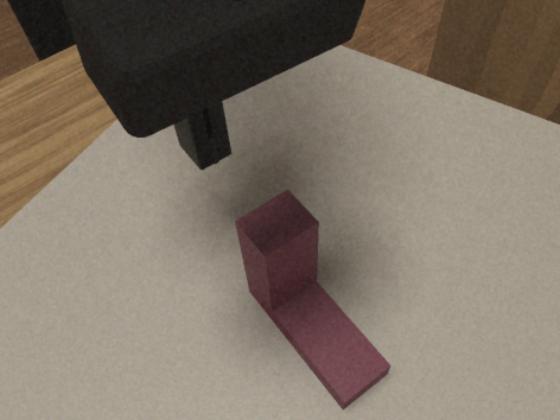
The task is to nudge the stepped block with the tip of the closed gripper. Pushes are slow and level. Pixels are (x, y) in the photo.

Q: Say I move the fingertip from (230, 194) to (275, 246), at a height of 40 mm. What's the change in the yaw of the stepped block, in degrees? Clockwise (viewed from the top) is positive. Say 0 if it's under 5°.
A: 0
